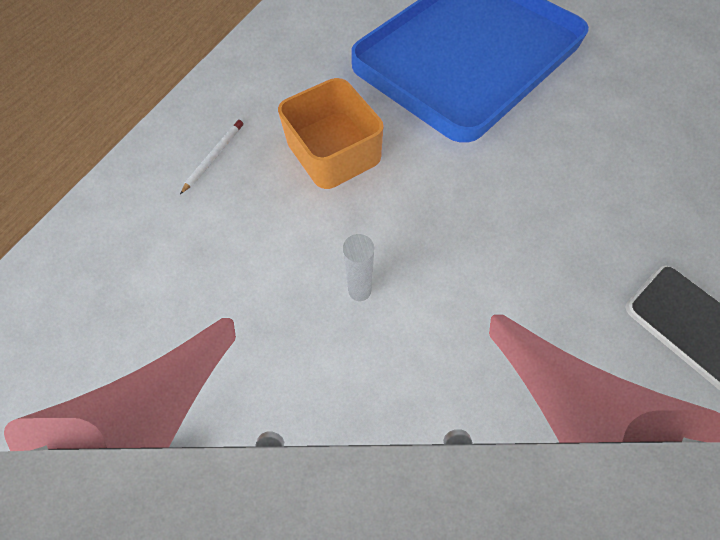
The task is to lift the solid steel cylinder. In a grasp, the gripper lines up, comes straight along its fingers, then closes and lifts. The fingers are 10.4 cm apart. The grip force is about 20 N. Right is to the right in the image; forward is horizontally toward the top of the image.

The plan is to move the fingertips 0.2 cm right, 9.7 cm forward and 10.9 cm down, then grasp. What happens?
It's held firmly, and lifts cleanly.

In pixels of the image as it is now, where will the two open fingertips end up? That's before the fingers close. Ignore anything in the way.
(301, 240) and (427, 238)

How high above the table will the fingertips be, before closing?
9.4 cm
